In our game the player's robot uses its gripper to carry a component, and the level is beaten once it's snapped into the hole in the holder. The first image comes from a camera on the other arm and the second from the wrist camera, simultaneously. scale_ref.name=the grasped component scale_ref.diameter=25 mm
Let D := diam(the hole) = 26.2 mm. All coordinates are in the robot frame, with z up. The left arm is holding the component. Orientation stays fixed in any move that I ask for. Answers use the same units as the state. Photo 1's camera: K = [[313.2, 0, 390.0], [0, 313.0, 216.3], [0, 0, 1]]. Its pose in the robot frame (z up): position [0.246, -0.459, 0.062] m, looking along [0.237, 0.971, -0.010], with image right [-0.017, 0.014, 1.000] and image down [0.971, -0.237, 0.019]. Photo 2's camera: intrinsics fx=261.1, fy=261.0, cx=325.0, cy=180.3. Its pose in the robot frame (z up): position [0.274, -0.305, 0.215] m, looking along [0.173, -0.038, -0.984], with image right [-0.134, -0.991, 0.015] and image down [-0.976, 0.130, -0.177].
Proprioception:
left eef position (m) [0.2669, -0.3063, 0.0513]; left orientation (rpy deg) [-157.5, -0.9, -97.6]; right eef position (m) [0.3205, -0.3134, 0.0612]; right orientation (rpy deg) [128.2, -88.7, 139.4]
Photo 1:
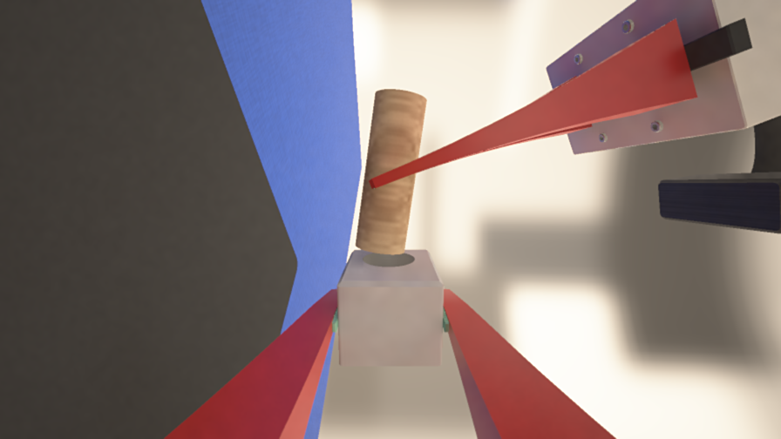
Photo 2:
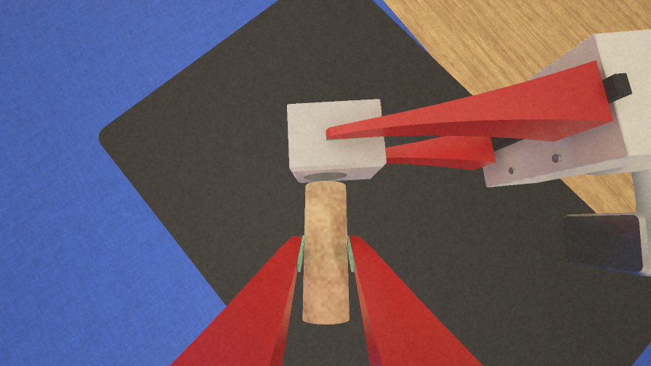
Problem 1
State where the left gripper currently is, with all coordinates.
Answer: [0.2669, -0.3063, 0.0513]
